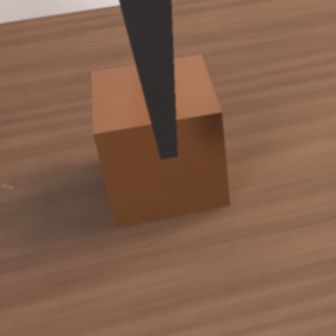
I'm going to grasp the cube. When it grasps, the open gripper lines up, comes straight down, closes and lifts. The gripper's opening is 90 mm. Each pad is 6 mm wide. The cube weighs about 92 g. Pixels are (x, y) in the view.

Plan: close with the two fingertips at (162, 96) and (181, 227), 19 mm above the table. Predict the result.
It's held firmly, and lifts cleanly.
